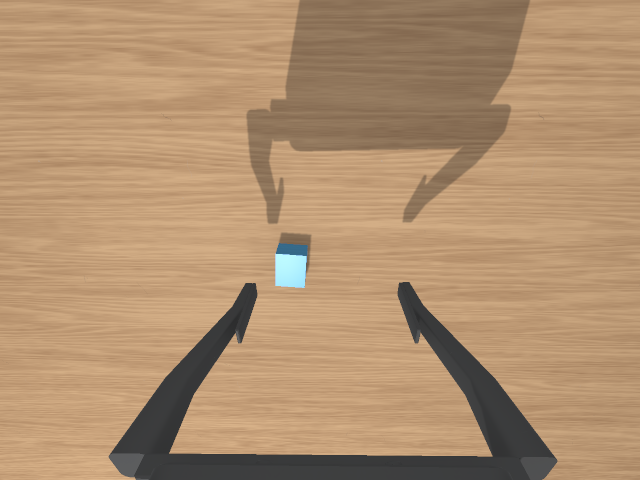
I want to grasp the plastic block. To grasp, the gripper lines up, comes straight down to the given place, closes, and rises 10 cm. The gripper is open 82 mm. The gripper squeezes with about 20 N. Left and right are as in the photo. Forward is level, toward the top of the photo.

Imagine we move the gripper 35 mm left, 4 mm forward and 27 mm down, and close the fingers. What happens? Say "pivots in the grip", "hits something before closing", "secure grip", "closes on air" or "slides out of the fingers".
closes on air

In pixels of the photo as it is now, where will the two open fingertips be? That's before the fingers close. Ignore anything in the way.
(212, 258) and (335, 257)

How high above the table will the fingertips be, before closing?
17 mm

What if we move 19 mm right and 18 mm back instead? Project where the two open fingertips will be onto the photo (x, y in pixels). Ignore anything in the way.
(290, 313) and (424, 312)

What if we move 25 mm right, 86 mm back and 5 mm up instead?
(303, 389) and (419, 390)

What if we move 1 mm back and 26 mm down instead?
(265, 265) and (388, 264)

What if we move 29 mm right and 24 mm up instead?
(302, 319) and (466, 318)

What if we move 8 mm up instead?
(253, 298) and (401, 297)

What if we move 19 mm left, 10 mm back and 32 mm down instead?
(242, 271) and (358, 270)

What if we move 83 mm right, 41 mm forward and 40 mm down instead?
(393, 199) and (523, 198)
